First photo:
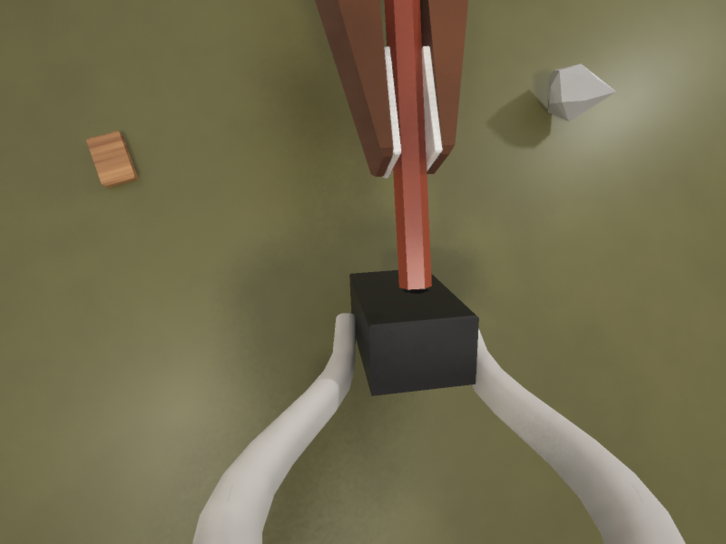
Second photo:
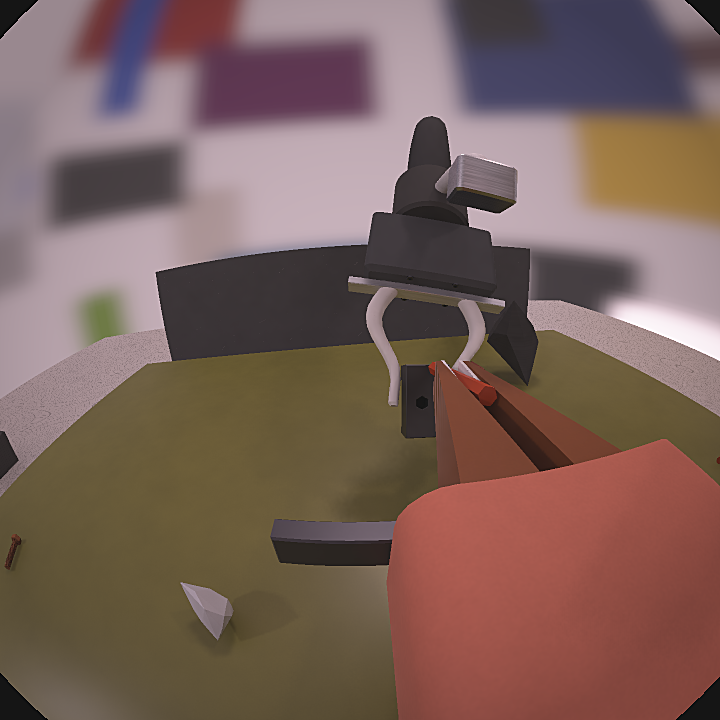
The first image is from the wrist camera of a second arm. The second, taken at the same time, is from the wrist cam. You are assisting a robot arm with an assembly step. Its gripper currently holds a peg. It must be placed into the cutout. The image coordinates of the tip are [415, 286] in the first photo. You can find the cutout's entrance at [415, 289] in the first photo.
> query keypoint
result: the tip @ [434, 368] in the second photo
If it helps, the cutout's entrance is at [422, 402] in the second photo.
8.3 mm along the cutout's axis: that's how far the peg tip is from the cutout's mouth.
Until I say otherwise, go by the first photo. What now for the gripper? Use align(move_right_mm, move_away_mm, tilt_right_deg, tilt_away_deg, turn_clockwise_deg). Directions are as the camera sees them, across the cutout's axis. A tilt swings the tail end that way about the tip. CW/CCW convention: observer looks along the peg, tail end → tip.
align(0.0, 22.1, 3, -9, 19)
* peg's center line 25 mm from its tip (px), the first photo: [410, 184]
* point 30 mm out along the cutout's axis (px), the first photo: [415, 190]
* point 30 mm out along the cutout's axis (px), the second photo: [434, 407]
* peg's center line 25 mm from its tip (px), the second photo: [447, 374]
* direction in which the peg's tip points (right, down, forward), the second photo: [-0.02, -0.10, 1.00]
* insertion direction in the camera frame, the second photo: [-0.02, 0.07, 1.00]
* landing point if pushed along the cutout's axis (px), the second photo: [431, 368]
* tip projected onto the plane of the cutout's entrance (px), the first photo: [415, 317]
